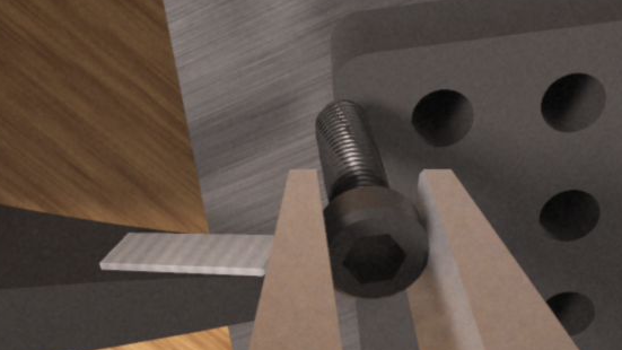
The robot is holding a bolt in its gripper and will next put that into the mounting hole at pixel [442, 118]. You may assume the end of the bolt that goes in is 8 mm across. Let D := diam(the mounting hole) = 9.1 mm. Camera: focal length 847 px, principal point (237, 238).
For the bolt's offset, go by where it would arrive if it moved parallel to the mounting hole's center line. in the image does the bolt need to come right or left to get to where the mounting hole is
right
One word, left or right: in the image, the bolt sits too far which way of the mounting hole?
left
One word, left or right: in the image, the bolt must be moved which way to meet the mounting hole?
right
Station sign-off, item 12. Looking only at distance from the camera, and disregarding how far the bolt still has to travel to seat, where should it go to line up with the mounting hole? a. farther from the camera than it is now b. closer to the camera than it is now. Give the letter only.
a
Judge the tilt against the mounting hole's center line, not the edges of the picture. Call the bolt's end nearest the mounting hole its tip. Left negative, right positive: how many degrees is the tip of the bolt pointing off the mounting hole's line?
-3°
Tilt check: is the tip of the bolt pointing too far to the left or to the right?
left
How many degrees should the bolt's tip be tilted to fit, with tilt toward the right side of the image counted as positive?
3°
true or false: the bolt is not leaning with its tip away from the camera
true
